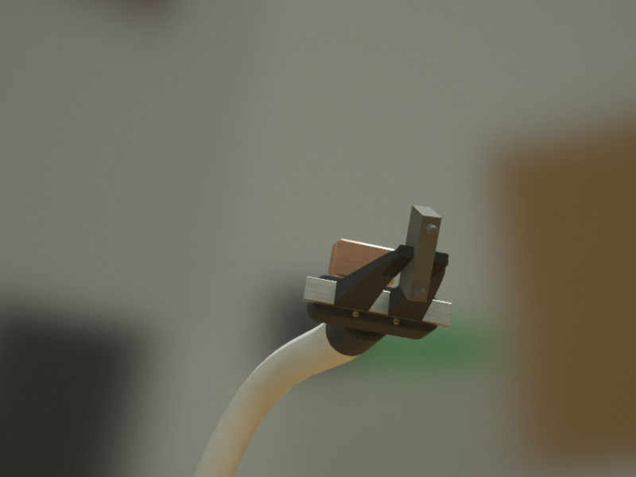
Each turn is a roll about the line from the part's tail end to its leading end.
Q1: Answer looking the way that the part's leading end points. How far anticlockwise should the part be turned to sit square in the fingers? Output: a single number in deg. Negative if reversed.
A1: 5
